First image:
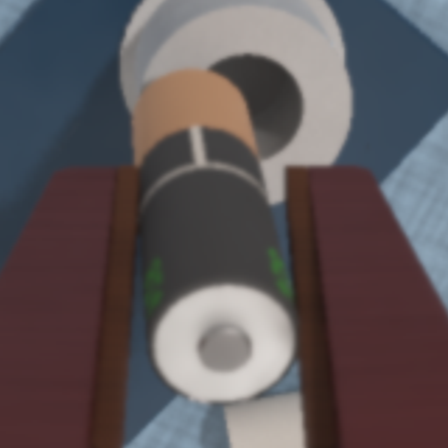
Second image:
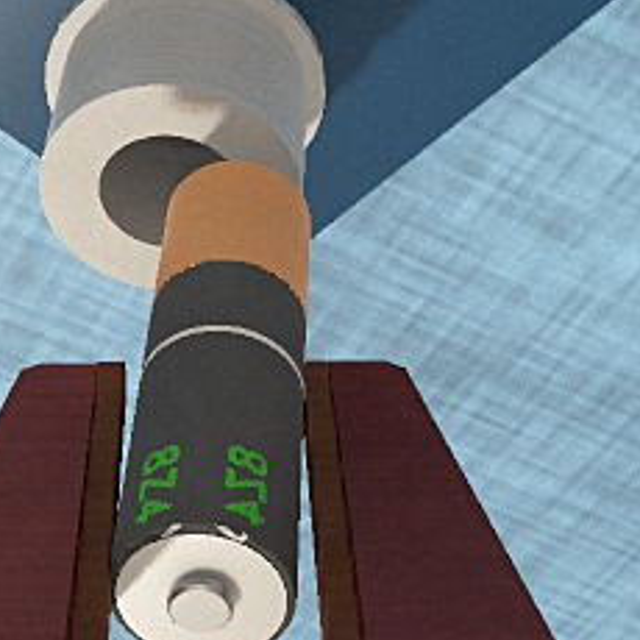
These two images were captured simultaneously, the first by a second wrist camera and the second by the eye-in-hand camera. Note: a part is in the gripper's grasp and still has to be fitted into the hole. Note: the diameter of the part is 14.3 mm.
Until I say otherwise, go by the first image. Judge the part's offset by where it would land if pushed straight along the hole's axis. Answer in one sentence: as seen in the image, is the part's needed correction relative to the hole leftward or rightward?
Its needed correction is rightward.
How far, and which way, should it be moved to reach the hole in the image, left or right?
7 mm right
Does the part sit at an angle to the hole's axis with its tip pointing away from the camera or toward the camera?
Toward
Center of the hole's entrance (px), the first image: x=245, y=109
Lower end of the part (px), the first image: x=190, y=120
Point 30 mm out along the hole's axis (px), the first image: x=273, y=200
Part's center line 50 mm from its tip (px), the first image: x=224, y=344
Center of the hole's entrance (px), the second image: x=170, y=193
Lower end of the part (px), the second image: x=238, y=218
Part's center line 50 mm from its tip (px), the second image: x=201, y=598
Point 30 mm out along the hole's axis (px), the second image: x=139, y=409
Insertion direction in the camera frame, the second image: [0.07, -0.56, 0.83]
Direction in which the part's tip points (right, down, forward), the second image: [0.08, -0.48, 0.88]
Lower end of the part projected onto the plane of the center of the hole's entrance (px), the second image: x=240, y=195
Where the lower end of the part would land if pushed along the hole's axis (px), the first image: x=188, y=111
